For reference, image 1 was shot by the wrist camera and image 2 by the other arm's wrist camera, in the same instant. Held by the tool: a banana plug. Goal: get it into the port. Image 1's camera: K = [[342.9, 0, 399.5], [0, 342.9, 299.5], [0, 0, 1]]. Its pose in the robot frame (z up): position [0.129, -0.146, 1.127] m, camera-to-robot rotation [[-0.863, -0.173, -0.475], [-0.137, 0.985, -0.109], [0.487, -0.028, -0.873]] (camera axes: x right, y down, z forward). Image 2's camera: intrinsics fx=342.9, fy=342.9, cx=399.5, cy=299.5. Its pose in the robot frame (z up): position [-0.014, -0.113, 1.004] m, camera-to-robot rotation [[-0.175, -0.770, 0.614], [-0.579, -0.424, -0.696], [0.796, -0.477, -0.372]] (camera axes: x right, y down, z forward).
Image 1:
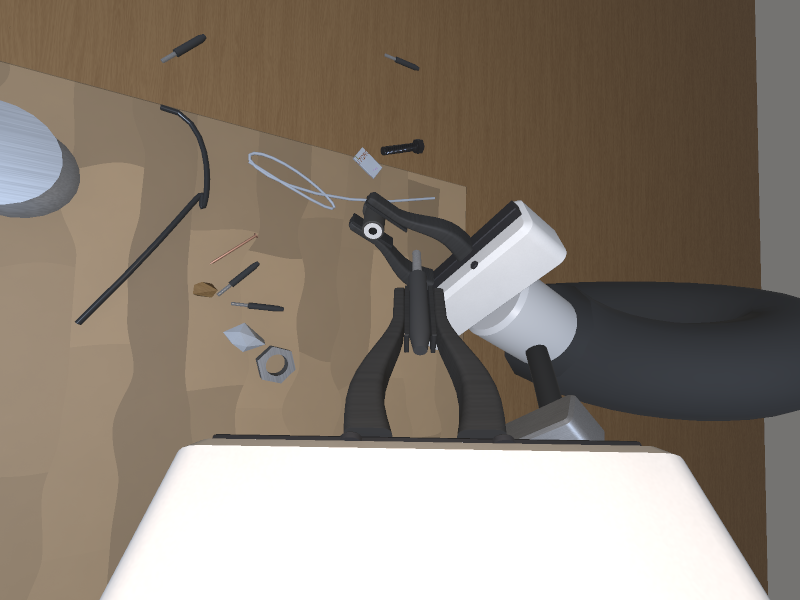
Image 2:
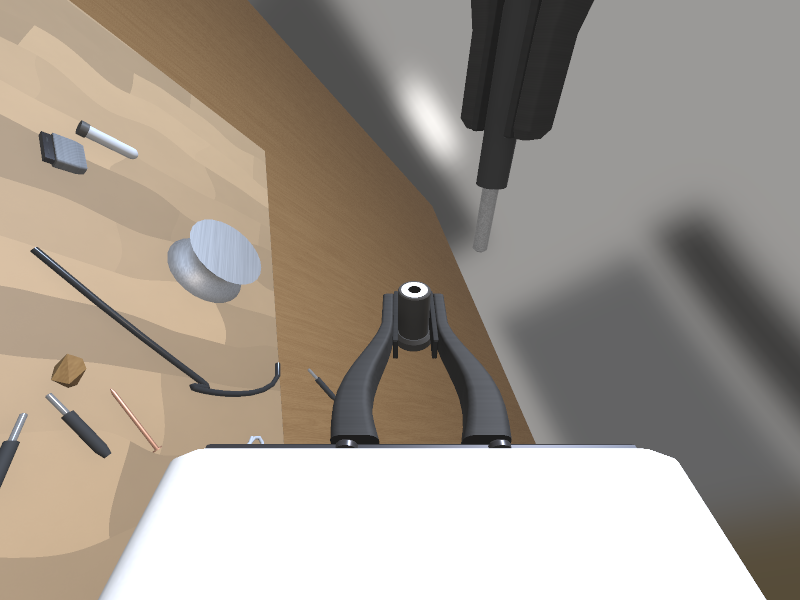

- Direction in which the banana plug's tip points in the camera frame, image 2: [-0.02, 0.80, 0.59]
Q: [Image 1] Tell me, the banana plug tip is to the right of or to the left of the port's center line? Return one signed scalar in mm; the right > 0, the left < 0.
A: 22
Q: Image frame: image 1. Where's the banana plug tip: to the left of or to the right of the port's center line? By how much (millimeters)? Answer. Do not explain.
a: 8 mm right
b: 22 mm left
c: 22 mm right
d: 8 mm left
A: c
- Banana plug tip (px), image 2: (479, 249)
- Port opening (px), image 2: (414, 289)
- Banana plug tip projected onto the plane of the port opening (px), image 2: (468, 317)
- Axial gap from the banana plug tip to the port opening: 24 mm
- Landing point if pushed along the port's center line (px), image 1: (415, 225)
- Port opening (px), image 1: (372, 231)
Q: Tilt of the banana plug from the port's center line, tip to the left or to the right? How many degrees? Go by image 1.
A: 0.3° left
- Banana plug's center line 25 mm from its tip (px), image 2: (496, 154)
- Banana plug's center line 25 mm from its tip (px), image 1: (417, 287)
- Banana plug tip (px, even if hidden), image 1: (416, 252)
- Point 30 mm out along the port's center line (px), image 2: (417, 208)
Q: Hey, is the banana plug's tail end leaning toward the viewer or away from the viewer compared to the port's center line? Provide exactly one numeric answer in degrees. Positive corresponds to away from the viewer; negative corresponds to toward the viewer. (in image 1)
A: -1.4
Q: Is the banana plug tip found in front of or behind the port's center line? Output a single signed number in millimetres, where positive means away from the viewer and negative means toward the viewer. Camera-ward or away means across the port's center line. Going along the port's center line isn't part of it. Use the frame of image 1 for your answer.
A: -5
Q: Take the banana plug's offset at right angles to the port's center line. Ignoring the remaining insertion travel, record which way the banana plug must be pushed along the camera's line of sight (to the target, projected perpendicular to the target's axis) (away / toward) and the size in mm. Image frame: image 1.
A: Away, 5 mm
